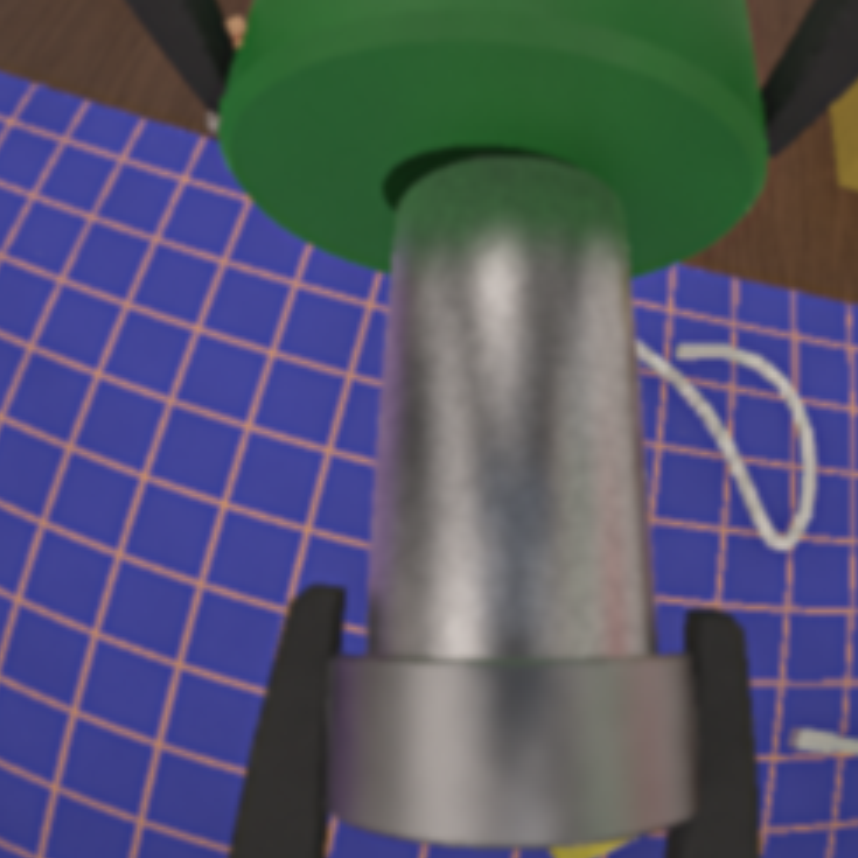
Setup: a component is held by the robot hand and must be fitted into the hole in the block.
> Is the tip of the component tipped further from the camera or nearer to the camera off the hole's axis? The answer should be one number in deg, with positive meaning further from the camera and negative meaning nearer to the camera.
+8

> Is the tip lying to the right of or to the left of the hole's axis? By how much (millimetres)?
2 mm right

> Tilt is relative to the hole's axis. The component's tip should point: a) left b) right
b
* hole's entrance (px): (492, 201)
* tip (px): (510, 212)
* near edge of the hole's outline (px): (495, 145)
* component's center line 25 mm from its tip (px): (510, 413)
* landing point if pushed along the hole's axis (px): (511, 198)
